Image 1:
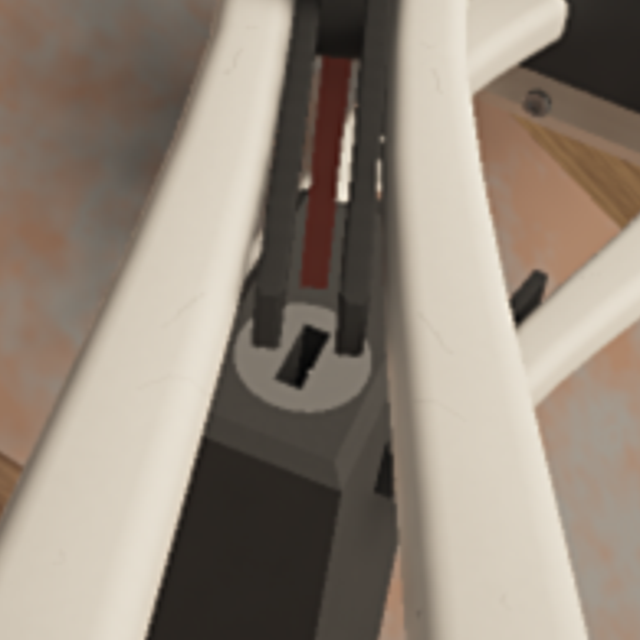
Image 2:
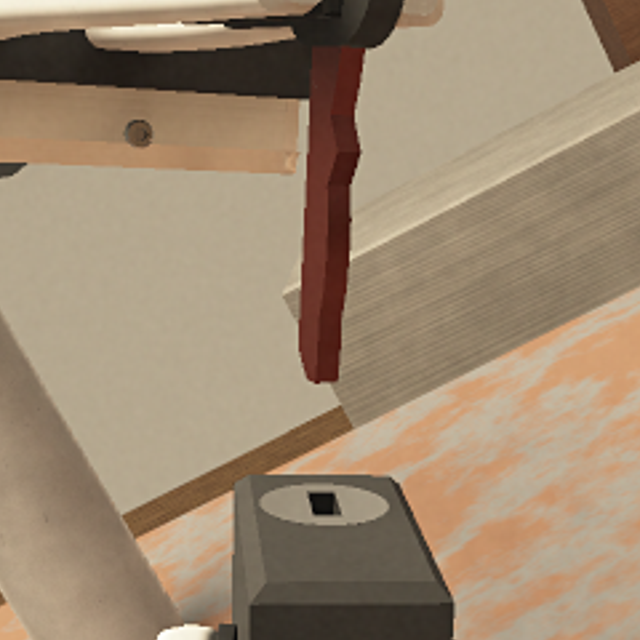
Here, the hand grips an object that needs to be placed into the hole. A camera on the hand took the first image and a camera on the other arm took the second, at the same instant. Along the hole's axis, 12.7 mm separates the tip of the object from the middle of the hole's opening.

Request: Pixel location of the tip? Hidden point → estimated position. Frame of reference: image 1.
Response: (314, 278)
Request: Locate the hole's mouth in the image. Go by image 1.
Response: (302, 356)
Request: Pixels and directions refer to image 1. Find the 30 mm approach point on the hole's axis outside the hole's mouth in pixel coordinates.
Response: (339, 124)
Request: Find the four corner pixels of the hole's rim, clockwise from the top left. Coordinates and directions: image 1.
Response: (304, 323), (331, 333), (301, 390), (273, 379)
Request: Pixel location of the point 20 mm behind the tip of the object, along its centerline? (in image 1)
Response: (330, 123)
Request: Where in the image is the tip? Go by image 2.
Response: (322, 381)
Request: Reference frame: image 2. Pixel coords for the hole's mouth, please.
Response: (324, 504)
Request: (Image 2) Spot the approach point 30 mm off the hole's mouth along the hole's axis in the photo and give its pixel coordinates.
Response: (335, 216)
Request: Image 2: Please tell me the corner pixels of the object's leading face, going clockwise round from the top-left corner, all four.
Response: (306, 379), (328, 378), (337, 382), (314, 383)
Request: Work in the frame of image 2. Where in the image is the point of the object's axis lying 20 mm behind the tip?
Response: (332, 184)
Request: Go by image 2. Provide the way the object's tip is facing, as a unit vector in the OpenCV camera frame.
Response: [-0.06, 0.97, 0.24]
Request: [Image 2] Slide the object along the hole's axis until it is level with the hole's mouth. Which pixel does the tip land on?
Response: (317, 497)
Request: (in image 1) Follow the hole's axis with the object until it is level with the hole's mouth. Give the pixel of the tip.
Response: (299, 373)
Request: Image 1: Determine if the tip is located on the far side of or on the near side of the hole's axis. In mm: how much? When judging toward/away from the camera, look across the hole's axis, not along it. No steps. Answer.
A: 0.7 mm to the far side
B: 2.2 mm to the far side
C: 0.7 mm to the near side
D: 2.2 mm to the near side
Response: D
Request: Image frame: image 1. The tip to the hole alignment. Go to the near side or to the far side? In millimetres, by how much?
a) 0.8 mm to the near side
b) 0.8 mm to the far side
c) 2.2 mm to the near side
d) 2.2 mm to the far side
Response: d
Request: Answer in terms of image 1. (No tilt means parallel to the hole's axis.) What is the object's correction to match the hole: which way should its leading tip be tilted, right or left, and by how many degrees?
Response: Left, 2 degrees
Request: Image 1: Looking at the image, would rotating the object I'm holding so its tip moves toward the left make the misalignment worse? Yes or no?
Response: No
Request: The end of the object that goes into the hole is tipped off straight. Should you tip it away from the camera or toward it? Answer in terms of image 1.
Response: toward
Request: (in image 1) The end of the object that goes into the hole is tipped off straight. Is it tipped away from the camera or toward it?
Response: away
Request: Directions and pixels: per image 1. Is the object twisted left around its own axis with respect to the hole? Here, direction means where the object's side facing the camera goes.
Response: no
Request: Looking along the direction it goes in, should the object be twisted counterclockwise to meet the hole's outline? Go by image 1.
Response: No.
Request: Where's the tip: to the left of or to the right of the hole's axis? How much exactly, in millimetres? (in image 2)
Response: left, 0.7 mm
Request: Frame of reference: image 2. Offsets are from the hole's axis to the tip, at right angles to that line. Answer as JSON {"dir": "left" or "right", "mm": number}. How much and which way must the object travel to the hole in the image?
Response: {"dir": "right", "mm": 0.7}
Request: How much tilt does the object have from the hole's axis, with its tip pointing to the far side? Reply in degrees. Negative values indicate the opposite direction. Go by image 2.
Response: -3
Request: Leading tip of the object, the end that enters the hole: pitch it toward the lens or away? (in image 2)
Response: Away
